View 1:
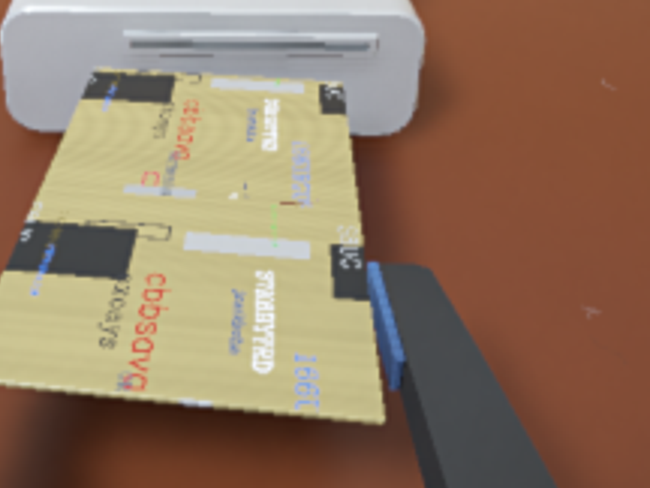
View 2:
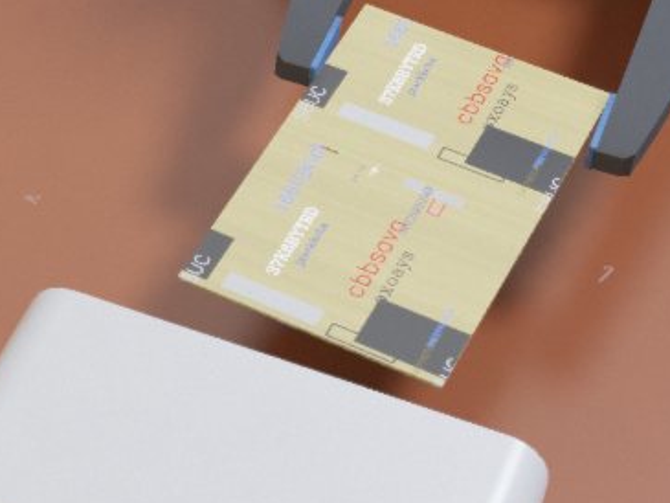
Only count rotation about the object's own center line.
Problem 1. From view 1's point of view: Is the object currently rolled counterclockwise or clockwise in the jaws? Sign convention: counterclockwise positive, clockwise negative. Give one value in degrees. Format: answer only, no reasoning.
0
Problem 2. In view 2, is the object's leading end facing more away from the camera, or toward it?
toward
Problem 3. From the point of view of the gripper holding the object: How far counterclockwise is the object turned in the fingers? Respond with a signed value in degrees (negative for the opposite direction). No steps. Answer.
0
